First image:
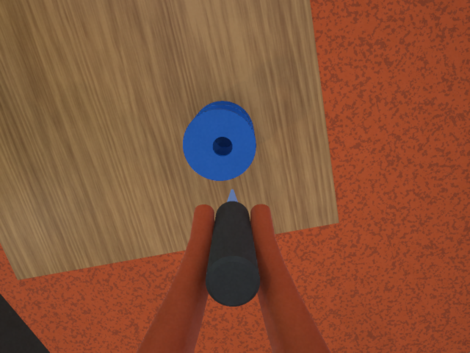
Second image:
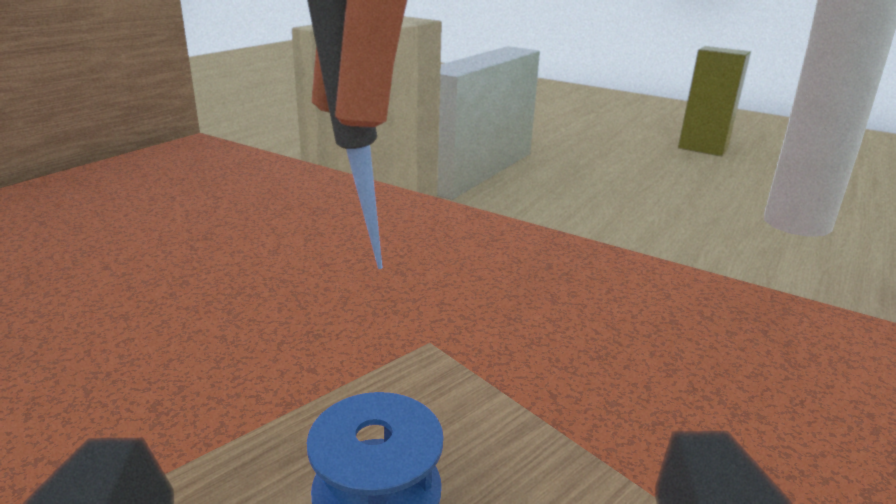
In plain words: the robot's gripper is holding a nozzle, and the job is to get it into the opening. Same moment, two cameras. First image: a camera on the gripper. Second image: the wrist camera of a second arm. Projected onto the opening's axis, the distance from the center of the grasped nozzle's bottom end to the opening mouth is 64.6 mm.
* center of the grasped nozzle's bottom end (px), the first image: (232, 190)
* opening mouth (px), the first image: (222, 146)
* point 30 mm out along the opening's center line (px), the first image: (219, 158)
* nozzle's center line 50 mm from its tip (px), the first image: (232, 220)
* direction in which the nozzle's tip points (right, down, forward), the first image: [0.00, -0.17, 0.99]
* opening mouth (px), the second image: (373, 431)
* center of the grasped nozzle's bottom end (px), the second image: (380, 267)
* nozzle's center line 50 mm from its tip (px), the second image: (354, 130)
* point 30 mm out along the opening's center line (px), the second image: (372, 367)
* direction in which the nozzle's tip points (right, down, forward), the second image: [0.10, 0.86, 0.50]
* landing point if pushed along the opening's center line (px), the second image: (382, 412)
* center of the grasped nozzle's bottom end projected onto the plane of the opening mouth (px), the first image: (234, 157)

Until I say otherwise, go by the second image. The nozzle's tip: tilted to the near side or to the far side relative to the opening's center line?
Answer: far side

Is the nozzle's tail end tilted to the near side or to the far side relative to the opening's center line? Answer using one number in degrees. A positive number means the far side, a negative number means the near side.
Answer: -2.0

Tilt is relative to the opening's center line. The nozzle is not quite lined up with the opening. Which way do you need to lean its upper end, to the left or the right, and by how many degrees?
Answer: To the right, 8.1°

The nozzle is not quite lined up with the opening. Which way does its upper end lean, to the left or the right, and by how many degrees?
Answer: To the left, 8.1°

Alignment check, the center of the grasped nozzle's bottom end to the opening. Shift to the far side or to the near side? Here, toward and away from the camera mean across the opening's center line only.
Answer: near side

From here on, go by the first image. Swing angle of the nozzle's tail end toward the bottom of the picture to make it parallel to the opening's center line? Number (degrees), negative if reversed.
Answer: 8.2

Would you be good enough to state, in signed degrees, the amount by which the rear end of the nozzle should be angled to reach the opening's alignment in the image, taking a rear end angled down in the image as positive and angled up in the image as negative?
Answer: +8.2°

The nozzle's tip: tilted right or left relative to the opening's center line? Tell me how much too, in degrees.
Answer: left, 1.5 degrees
